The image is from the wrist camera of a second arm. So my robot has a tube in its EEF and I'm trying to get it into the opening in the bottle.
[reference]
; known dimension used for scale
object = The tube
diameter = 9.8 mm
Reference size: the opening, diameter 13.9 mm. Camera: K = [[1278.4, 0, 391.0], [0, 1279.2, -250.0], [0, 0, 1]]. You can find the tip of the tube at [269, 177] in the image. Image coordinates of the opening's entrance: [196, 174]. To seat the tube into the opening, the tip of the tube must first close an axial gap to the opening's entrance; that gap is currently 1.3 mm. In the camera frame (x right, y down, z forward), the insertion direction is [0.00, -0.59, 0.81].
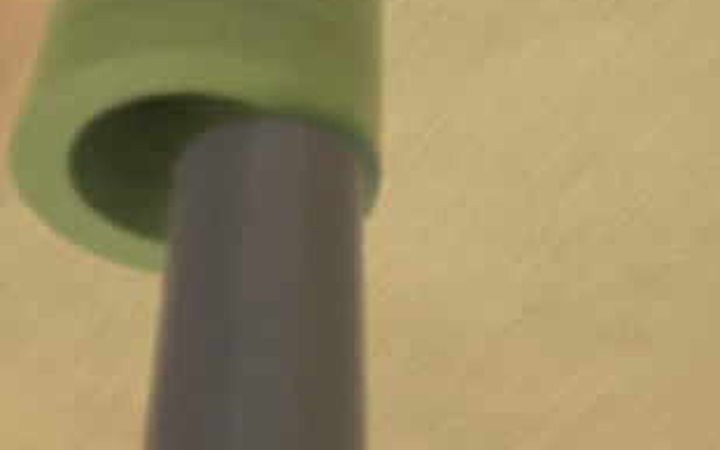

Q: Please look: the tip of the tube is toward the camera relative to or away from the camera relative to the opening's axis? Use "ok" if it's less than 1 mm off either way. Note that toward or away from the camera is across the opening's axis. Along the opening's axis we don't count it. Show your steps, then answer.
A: Leading end at [269, 177], opening at [196, 174]
Gap along the axis ≈ 1.3 mm
Pushed straight in, it lands at [271, 156]
Its miss has a component of 24.6 px toward the camera
Scale that way ≈ 11.48 px/mm
Offset = 24.6 / 11.48 = 2.1 mm
Answer: Toward
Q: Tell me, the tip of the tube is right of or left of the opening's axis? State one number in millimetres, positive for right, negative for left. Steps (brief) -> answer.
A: Leading end at [269, 177], opening at [196, 174]
Gap along the axis ≈ 1.3 mm
Pushed straight in, it lands at [271, 156]
Its miss has a component of 71.8 px right
Scale that way ≈ 18.81 px/mm
Offset = 71.8 / 18.81 = 3.8 mm
Answer: 3.8
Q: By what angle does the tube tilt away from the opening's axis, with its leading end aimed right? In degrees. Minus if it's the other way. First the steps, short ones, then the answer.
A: Leading end at [269, 177]
10 mm back along its center line: [260, 366]
If it were straight, that would be at [252, 365]
The difference has a component of 7.7 px right
At about 21.82 px/mm, that's 7.7 / 21.82 = 0.4 mm
Its tail end leans asin(0.4 / 10) = 2° that way, so its leading end points left
Answer: -2
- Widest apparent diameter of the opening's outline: 259 px
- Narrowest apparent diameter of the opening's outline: 156 px
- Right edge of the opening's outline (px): [324, 185]
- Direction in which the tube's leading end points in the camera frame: [-0.04, -0.60, 0.80]
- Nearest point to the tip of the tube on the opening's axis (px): [193, 195]
